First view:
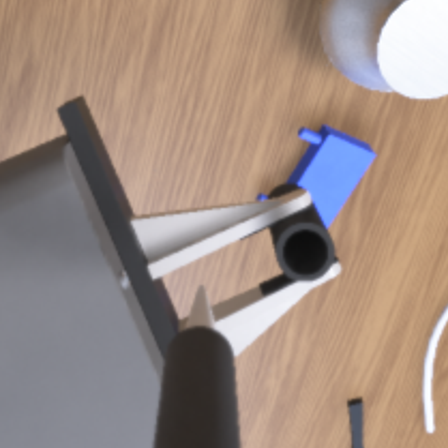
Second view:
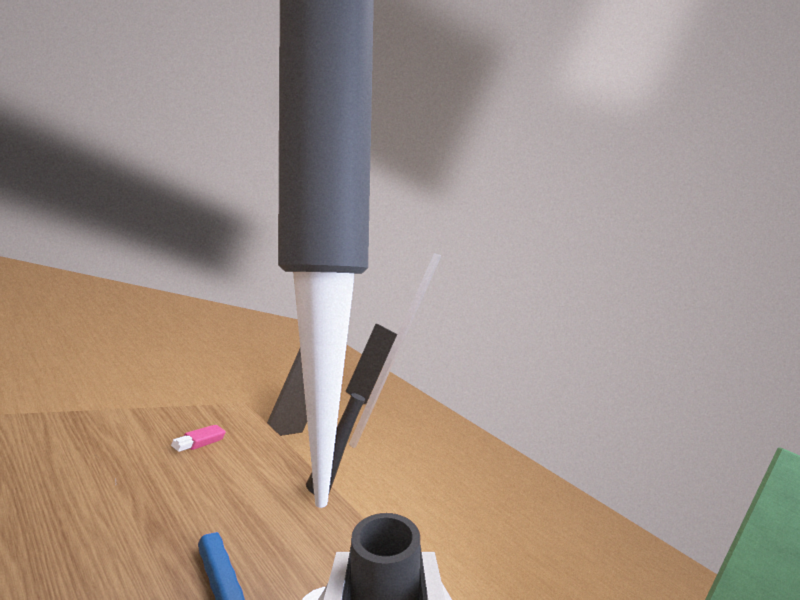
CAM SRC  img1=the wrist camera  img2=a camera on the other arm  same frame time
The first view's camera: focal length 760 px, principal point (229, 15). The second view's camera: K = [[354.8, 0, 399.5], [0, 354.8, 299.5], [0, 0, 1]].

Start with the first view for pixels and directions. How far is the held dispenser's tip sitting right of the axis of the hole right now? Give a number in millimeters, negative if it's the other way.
-30
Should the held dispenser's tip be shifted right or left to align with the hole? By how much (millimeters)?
right, 30 mm
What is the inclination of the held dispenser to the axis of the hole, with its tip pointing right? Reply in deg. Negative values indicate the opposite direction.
-1
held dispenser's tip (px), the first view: (201, 288)
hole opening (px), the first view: (305, 252)
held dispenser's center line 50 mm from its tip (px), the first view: (198, 384)
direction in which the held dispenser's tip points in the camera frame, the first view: [-0.03, -0.01, 1.00]
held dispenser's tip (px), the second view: (321, 503)
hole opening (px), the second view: (386, 535)
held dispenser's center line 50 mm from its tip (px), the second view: (325, 205)
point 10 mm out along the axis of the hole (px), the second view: (386, 497)
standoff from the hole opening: 27 mm
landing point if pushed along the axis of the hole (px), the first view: (203, 255)
